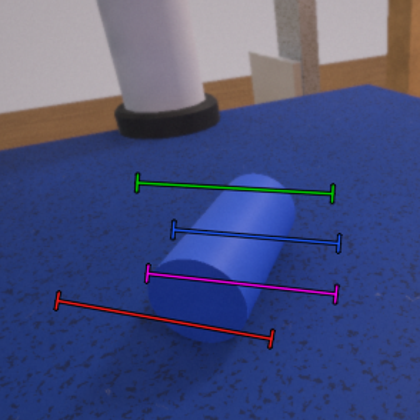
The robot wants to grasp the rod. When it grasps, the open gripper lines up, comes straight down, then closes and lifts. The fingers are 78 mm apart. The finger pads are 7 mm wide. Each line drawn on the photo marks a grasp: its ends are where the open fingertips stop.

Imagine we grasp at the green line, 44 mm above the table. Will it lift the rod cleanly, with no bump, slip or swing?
No
